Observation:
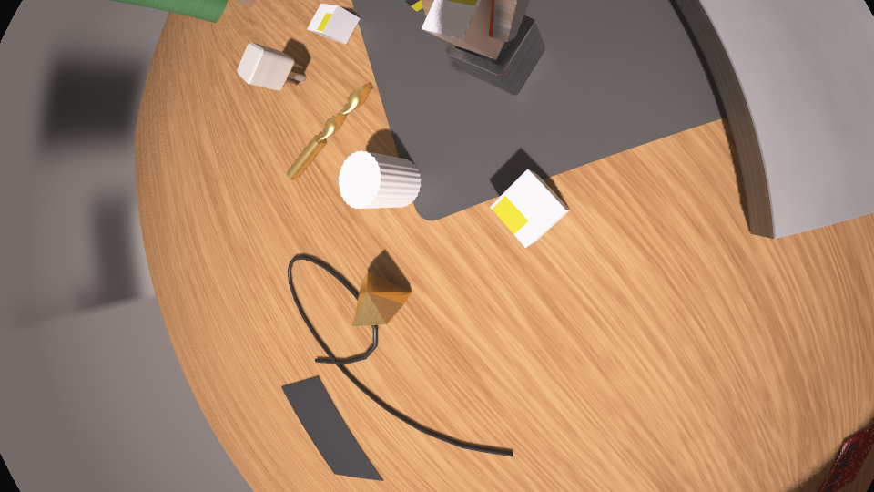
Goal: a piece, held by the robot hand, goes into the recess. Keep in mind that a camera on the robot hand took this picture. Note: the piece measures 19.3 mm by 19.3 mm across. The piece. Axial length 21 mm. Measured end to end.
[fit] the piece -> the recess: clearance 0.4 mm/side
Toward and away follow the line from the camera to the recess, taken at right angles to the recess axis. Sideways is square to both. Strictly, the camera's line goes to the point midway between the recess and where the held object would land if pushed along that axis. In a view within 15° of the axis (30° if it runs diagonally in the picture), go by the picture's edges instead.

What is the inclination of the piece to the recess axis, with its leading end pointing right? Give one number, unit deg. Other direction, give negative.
13
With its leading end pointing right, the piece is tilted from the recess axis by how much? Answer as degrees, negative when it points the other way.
13
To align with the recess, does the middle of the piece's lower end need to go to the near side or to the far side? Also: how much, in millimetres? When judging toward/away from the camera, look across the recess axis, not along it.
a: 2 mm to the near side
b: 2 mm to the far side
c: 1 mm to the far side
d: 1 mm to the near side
c
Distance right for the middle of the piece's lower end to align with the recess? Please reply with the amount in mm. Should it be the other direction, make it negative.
0
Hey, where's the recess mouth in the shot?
(488, 35)
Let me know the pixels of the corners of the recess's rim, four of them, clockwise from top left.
(479, 9), (523, 23), (497, 64), (454, 47)
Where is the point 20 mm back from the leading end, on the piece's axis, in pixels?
(453, 9)
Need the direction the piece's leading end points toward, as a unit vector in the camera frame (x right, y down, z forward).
[0.63, -0.19, 0.75]
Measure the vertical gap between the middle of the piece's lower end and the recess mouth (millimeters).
4 mm
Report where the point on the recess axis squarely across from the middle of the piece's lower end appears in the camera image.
(484, 30)
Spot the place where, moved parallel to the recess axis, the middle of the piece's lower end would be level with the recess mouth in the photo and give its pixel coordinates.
(490, 35)
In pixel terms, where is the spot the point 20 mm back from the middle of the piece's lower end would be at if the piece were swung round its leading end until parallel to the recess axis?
(464, 2)
